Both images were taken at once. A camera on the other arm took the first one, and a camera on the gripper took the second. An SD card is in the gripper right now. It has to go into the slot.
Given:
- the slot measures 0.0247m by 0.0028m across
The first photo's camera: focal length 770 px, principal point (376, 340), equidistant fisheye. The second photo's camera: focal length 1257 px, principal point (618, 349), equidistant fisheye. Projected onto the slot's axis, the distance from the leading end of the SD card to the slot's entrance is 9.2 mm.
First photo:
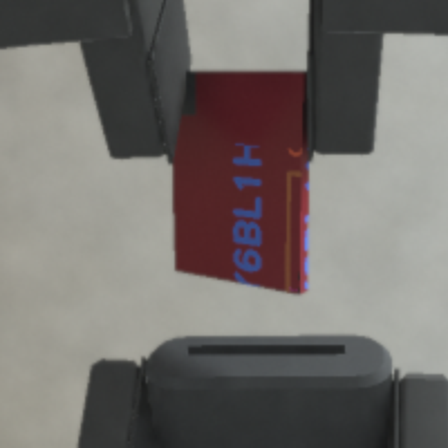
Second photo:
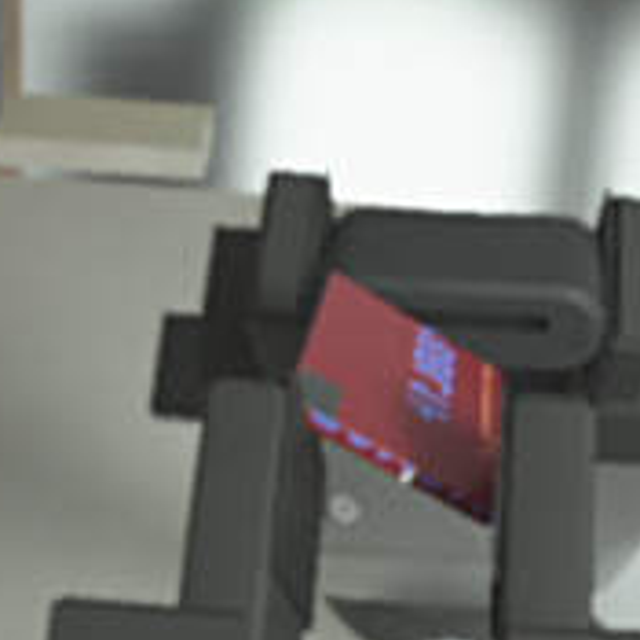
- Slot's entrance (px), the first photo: (265, 349)
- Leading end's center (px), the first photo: (237, 281)
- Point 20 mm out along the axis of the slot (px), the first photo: (259, 231)
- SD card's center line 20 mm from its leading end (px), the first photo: (237, 151)
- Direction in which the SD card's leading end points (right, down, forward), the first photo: [-0.04, 0.94, 0.35]
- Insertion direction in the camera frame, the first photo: [-0.03, 0.84, 0.55]
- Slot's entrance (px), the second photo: (452, 320)
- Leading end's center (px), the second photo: (413, 329)
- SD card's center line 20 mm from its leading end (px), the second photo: (400, 407)
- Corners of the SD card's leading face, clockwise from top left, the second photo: (333, 270), (501, 373), (491, 386), (324, 284)
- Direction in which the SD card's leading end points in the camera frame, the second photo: [-0.08, -0.43, 0.90]
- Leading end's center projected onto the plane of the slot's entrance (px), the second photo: (420, 285)
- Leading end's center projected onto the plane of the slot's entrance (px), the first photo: (241, 332)
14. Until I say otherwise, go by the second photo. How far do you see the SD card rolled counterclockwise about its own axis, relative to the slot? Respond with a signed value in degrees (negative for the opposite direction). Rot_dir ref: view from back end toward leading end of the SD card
-32
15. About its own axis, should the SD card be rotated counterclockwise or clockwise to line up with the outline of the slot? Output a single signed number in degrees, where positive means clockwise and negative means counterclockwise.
-32
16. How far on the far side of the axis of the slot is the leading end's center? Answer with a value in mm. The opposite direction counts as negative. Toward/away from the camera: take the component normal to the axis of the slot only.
-4.7
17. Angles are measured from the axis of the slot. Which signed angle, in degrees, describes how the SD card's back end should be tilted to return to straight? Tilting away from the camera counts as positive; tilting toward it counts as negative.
+13°
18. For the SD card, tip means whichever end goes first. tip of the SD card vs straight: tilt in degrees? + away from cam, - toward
+13°
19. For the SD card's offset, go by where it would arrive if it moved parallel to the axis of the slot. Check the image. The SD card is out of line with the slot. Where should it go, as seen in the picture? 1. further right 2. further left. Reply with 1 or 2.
1
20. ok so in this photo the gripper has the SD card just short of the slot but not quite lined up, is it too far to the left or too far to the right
too far to the left
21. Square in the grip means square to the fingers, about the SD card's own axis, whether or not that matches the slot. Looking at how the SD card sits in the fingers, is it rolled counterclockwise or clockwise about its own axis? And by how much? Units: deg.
31° clockwise
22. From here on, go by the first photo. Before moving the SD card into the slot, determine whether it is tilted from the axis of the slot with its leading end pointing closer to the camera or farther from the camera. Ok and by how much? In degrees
12° closer
